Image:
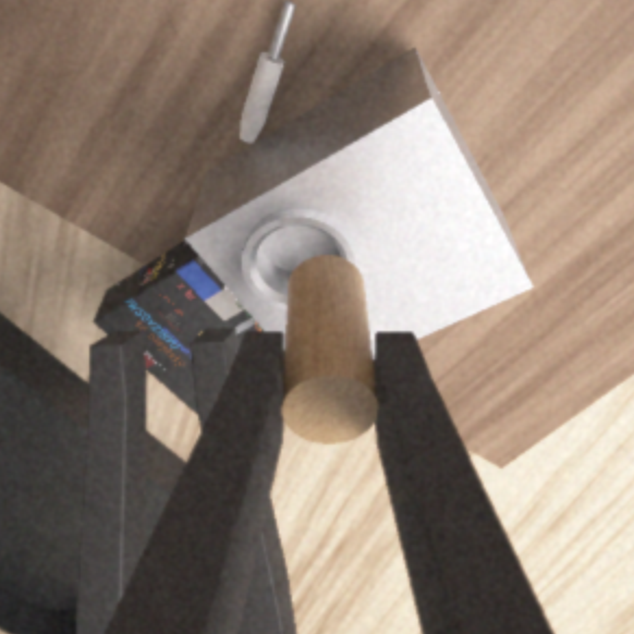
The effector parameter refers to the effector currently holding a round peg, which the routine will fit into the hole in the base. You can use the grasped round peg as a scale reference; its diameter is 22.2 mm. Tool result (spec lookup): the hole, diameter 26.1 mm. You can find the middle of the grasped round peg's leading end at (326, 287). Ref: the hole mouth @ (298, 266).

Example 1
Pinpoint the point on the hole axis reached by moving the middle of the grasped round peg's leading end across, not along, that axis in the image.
(296, 291)
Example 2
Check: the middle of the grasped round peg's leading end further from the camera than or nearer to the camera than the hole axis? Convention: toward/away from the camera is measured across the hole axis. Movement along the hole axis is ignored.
Nearer
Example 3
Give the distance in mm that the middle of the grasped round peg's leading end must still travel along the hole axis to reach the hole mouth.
12.7 mm
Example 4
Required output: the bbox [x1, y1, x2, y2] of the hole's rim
[255, 229, 341, 301]
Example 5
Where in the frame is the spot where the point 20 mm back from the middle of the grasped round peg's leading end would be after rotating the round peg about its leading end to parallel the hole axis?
(325, 331)
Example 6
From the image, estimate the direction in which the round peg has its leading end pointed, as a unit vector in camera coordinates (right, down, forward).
[-0.02, -0.60, 0.80]
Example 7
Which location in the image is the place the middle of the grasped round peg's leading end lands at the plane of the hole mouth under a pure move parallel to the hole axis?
(326, 263)
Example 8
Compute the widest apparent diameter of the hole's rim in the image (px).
86
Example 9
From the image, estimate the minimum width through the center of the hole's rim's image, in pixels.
71
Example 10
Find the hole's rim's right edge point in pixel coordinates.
(341, 268)
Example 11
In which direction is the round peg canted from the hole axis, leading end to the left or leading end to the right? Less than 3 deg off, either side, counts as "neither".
neither
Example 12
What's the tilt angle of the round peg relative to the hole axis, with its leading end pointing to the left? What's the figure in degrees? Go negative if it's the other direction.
1
